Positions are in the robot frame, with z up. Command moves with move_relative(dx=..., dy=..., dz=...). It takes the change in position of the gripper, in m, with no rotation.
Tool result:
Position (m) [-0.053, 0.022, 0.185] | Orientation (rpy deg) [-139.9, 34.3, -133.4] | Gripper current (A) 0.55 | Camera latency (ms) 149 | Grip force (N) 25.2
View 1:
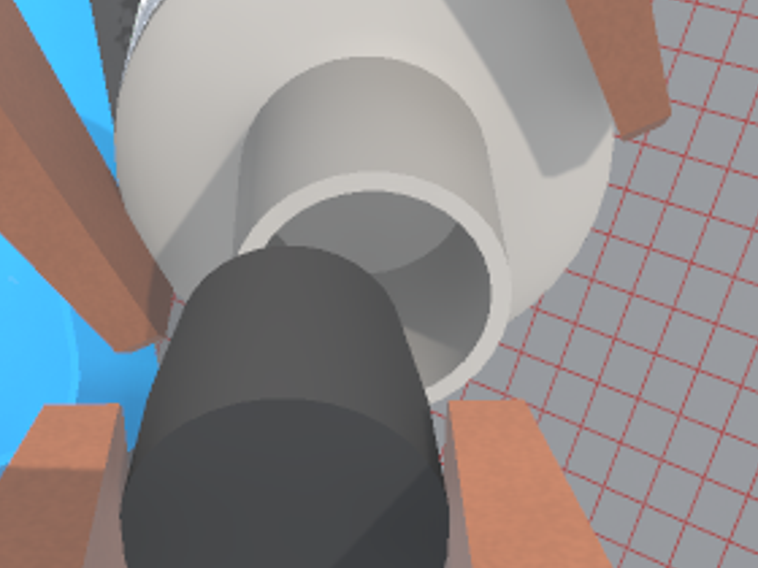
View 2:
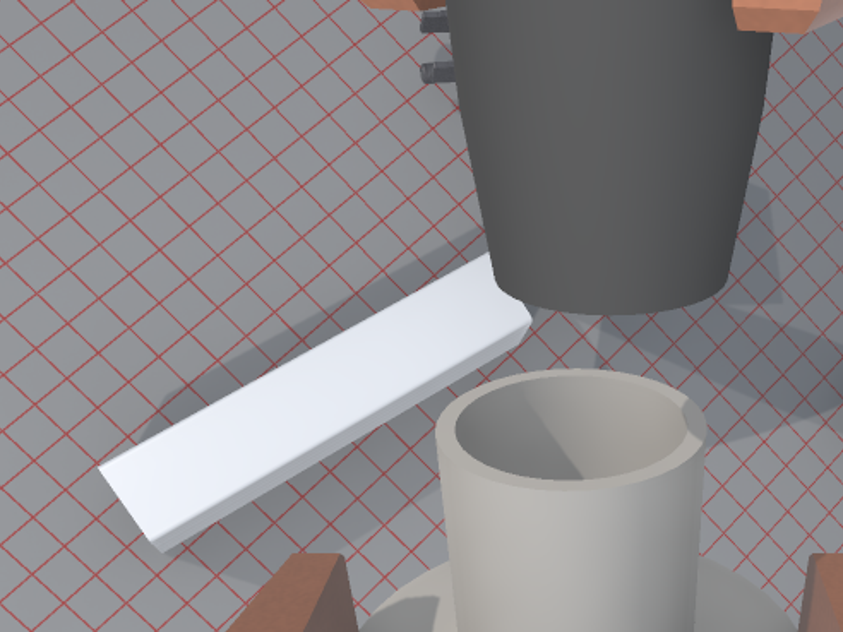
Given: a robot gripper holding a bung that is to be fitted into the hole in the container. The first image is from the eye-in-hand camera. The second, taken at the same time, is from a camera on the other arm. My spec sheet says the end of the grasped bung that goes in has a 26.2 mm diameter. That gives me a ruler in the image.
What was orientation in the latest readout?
[-139.9, 34.3, -133.4]
